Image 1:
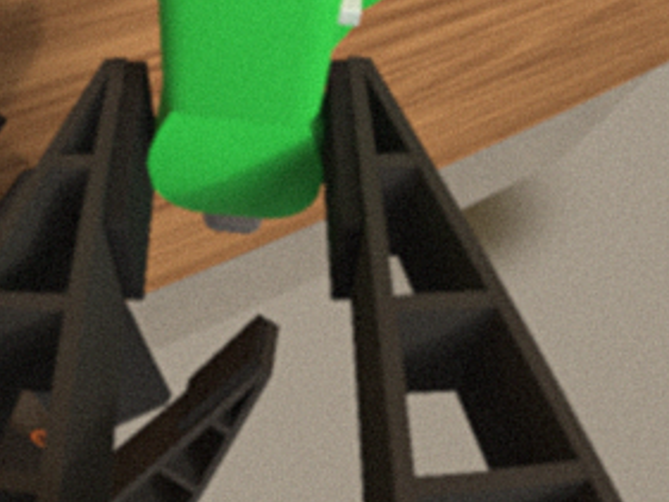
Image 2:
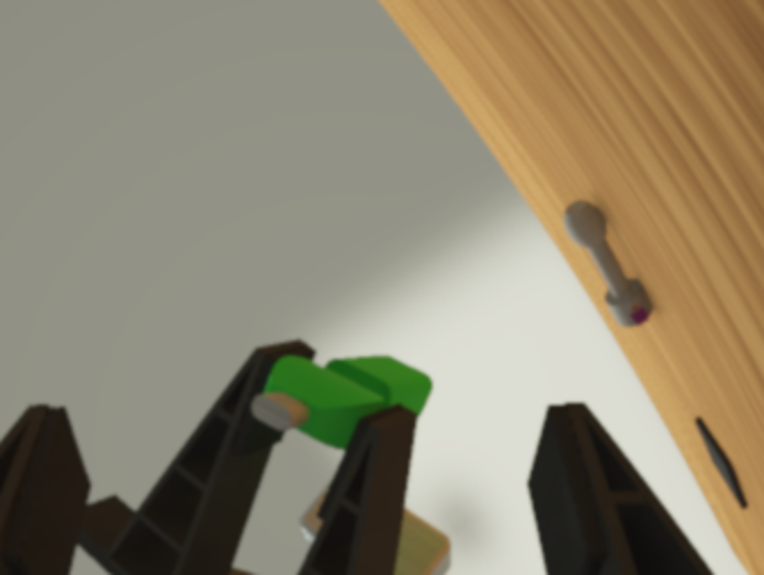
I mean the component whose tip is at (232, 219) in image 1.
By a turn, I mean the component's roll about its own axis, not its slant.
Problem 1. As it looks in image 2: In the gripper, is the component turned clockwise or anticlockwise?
Anticlockwise
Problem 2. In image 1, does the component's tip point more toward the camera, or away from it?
Away
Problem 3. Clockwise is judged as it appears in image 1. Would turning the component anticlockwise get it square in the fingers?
Yes
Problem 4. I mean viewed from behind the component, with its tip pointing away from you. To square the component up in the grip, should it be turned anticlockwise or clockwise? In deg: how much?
Anticlockwise, 4 degrees
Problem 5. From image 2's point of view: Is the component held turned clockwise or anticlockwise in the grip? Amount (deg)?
Anticlockwise, 4 degrees
